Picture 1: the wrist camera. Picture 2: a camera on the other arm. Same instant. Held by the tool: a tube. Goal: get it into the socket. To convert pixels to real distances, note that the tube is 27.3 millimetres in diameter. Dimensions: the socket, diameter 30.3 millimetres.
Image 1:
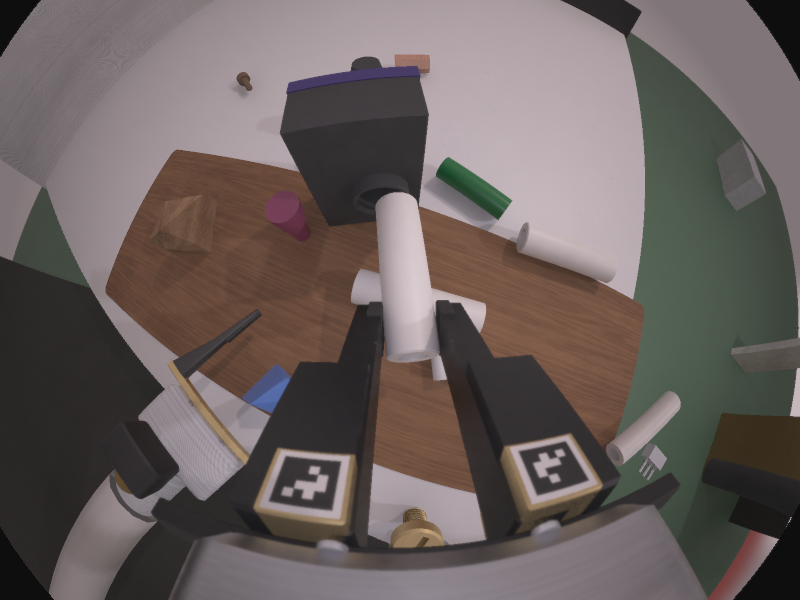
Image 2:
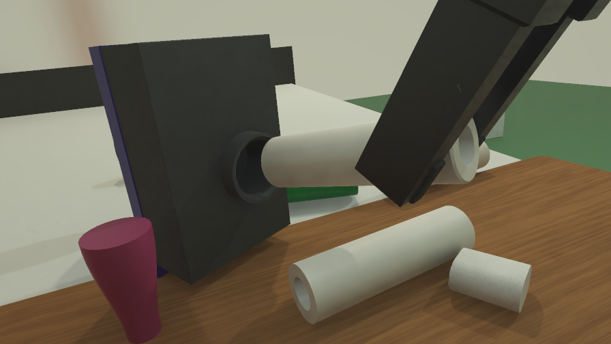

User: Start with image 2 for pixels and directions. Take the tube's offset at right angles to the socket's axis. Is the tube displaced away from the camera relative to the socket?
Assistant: Yes
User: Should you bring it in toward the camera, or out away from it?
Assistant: In toward the camera
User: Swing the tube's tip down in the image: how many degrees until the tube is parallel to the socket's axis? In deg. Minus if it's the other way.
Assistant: -11
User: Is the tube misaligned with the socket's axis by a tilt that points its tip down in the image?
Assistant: Yes
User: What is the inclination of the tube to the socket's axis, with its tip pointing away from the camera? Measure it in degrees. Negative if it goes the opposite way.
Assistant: 5
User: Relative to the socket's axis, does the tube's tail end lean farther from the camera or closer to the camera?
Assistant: Closer
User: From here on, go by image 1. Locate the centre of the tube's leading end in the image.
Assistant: [396, 206]
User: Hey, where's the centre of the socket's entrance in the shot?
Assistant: [381, 201]
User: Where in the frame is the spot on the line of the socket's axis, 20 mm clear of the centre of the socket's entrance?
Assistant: [383, 228]
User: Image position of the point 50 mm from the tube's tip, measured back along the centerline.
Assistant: [404, 274]
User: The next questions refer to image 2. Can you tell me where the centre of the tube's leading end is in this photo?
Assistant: [280, 162]
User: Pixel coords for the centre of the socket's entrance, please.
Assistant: [260, 168]
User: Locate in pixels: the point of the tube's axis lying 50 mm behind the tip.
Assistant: [357, 155]
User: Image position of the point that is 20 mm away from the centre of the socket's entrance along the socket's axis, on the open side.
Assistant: [288, 174]
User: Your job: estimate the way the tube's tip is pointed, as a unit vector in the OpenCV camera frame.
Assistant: [-0.73, 0.04, 0.68]
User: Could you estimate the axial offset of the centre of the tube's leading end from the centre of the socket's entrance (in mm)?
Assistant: 5.7 mm
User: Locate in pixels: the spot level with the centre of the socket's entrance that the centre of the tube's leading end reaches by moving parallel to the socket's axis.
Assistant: [273, 160]
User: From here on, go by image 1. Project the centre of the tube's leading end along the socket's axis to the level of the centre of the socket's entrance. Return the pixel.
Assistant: [395, 199]
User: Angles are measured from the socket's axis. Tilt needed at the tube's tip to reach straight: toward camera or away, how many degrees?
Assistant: Toward, 12°
